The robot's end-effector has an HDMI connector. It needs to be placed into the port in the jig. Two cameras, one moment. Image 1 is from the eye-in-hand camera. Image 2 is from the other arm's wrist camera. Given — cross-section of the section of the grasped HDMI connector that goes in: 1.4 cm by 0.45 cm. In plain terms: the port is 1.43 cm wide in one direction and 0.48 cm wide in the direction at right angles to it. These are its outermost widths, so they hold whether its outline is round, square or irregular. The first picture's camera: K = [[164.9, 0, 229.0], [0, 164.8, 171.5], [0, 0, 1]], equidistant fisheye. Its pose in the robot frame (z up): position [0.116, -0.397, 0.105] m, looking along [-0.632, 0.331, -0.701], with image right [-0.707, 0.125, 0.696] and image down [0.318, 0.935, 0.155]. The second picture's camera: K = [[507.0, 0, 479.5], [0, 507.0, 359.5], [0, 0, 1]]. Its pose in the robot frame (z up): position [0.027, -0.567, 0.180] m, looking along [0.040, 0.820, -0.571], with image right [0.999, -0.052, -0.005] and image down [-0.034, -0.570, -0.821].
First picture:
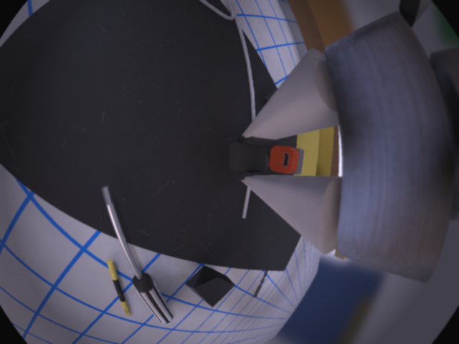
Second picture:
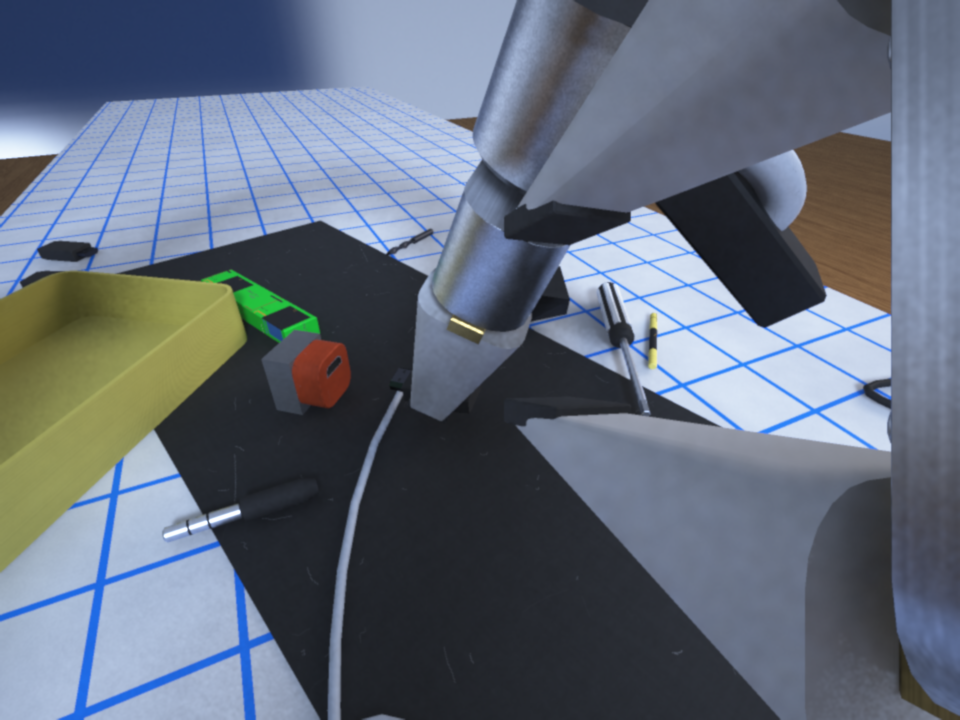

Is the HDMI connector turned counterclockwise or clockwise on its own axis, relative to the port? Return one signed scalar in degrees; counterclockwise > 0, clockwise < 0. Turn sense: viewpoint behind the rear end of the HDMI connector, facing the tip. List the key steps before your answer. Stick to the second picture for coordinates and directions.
Across its tip, its midline runs from (389, 386) to (400, 368)
Matched to the port, that would run from (388, 384) to (401, 369)
So it's rolled about 9° counterclockwise
Final answer: +9
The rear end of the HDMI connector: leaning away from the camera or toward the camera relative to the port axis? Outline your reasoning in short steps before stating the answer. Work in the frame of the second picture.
Tip at (395, 377)
30 mm back along its center line: (448, 388)
If it were straight, that would be at (449, 386)
The difference has a component of 0.7 px toward the camera
At about 0.54 px/mm, that's 0.7 / 0.54 = 1.3 mm
Its rear end leans asin(1.3 / 30) = 2° that way, so its tip points away from the camera
Final answer: Toward
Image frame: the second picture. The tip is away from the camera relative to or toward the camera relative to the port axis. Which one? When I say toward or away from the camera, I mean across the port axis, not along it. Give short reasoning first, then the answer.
The second picture: tip at (395, 377), port at (333, 365)
The first picture: tip at (266, 161), port at (286, 159)
Let g be the gap along the axis, d the offset away from the second picture's camera, and s the offset downward in the second picture
s ≈ 0.5 mm
In the second picture it looks 31.5 mm out along the axis: 0.88 g + 0.48 d = 31.5
In the first picture it looks 4.3 mm across the axis (down is positive): 0.78 d - 0.63 s = 4.3
Solving: g = 32.6 mm, d = 5.9 mm
Final answer: Away
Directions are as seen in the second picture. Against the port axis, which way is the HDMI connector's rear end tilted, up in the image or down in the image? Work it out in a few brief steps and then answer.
Tip at (395, 377)
30 mm back along its center line: (448, 388)
If it were straight, that would be at (449, 386)
The difference has a component of 2.1 px down in the image
At about 1.96 px/mm, that's 2.1 / 1.96 = 1.1 mm
Its rear end leans asin(1.1 / 30) = 2° that way, so its tip points up in the image
Final answer: Down
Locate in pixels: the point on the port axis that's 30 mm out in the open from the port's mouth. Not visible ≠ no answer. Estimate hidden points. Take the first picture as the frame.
(272, 158)
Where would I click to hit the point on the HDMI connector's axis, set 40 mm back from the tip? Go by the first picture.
(238, 156)
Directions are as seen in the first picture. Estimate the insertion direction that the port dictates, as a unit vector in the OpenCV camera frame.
[0.71, 0.00, 0.70]
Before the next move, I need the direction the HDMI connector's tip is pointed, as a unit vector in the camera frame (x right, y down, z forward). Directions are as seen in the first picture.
[0.70, 0.05, 0.71]
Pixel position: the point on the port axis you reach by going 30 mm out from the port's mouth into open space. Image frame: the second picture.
(386, 374)
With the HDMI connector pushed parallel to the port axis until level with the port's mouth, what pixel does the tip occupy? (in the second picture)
(339, 367)
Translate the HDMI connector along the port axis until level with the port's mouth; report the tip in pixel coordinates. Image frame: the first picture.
(282, 163)
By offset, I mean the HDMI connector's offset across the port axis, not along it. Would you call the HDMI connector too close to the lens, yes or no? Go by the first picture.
No
